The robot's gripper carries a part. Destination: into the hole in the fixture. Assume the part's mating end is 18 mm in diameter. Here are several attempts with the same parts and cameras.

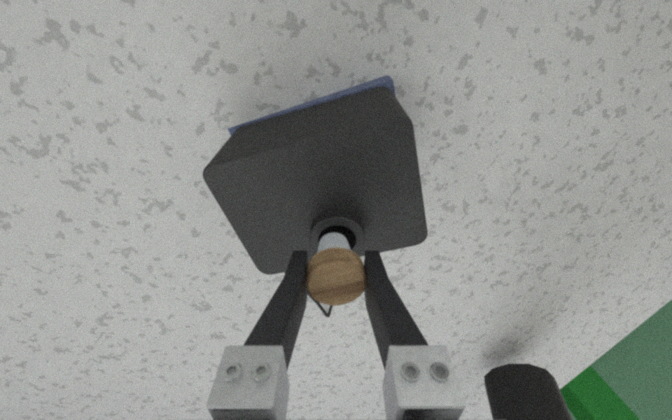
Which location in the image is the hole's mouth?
(337, 240)
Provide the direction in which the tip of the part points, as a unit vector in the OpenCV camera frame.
[-0.05, -0.51, 0.86]

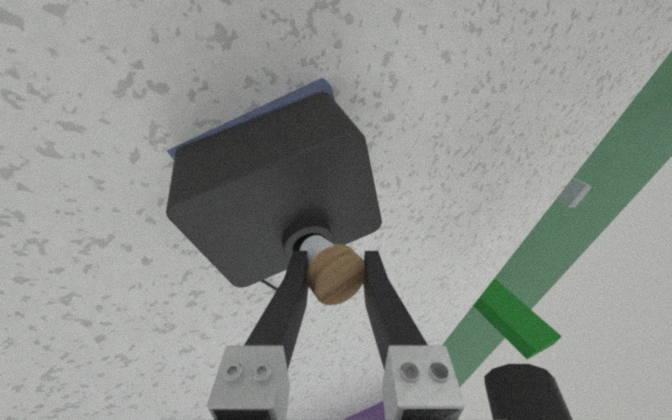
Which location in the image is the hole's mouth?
(309, 245)
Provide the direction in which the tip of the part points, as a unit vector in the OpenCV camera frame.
[-0.50, -0.40, 0.77]
